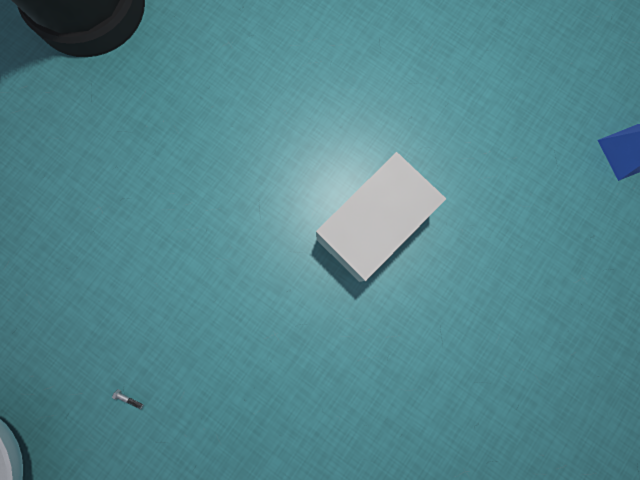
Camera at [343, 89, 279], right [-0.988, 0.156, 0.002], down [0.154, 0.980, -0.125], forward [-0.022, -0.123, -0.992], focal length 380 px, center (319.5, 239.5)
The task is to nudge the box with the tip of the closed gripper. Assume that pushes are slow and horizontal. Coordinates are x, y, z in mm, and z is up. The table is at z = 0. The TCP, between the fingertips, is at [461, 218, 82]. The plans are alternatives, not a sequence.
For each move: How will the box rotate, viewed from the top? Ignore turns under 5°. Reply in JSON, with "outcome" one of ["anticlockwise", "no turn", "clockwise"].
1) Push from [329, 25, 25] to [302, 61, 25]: {"outcome": "anticlockwise"}
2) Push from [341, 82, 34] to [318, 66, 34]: {"outcome": "no turn"}
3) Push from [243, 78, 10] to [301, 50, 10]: {"outcome": "no turn"}
